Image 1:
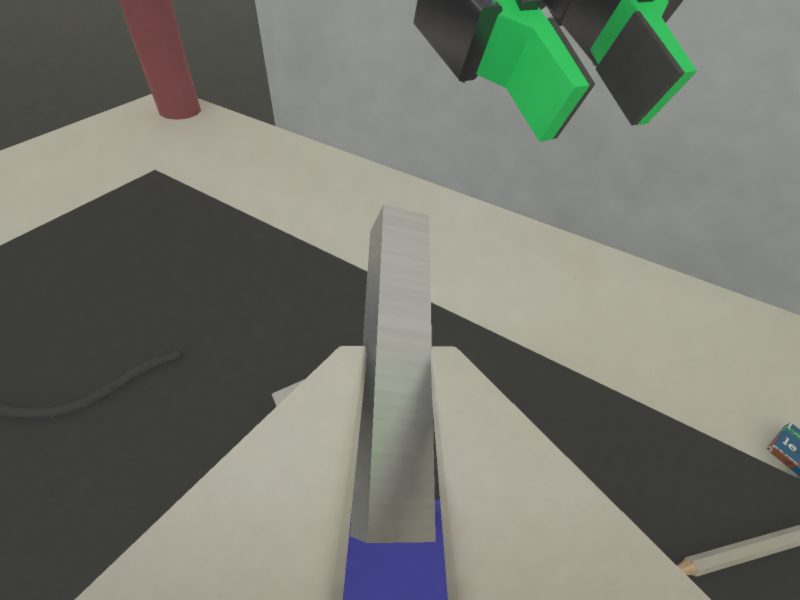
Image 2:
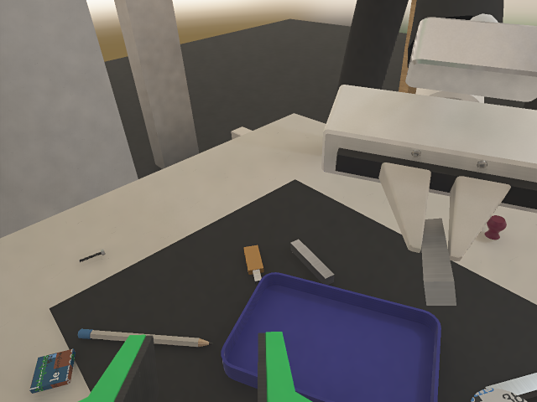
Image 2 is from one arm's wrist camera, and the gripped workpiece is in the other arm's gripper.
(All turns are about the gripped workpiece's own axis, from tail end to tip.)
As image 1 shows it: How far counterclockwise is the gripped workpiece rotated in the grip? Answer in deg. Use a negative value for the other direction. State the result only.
-20

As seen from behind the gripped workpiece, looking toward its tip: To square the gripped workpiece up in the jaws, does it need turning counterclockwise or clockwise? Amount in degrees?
20° counterclockwise

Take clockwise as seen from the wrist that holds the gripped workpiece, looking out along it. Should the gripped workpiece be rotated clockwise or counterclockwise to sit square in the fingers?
Counterclockwise

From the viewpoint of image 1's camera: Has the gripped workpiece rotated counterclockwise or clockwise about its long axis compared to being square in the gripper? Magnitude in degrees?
20° clockwise
